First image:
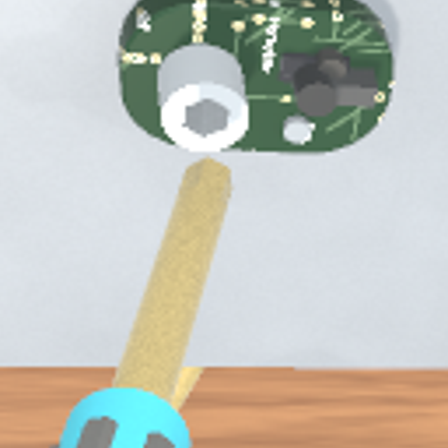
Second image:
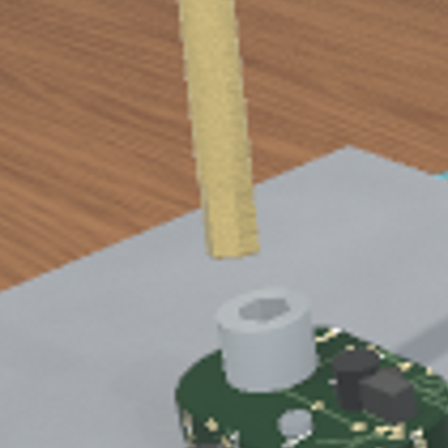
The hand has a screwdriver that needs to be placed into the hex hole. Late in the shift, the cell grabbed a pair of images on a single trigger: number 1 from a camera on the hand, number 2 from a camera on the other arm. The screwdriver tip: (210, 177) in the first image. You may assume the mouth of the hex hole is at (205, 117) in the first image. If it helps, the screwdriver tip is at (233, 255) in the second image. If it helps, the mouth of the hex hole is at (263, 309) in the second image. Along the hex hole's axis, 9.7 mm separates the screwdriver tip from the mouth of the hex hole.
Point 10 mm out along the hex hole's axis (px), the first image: (212, 161)
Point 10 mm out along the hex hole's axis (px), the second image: (252, 244)
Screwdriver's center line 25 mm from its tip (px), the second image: (213, 69)
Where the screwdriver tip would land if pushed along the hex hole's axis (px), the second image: (244, 318)
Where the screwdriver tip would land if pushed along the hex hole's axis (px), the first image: (203, 134)
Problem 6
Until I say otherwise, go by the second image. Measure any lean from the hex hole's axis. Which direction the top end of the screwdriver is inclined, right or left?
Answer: It is inclined to the right.
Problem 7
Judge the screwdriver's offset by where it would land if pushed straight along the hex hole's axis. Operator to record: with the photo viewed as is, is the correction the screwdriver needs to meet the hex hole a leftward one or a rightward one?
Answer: Rightward
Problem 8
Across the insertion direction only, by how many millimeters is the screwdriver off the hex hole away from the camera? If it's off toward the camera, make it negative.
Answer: -1.7 mm
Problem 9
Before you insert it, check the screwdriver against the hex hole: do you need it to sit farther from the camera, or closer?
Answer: Farther
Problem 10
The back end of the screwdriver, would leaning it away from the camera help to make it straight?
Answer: No
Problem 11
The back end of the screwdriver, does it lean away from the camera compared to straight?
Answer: Yes
